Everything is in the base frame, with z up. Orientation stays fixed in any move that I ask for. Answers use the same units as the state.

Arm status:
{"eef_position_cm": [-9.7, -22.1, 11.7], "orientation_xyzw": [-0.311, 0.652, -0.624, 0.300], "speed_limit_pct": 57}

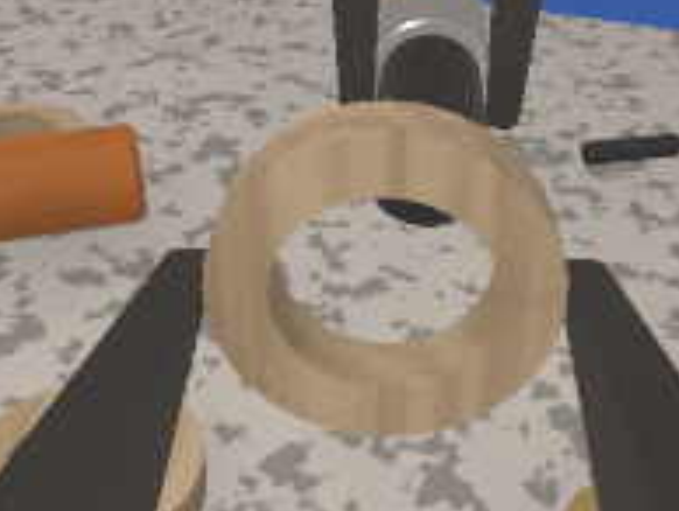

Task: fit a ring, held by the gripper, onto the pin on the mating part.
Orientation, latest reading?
[-0.311, 0.652, -0.624, 0.300]
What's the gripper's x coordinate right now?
-9.7 cm
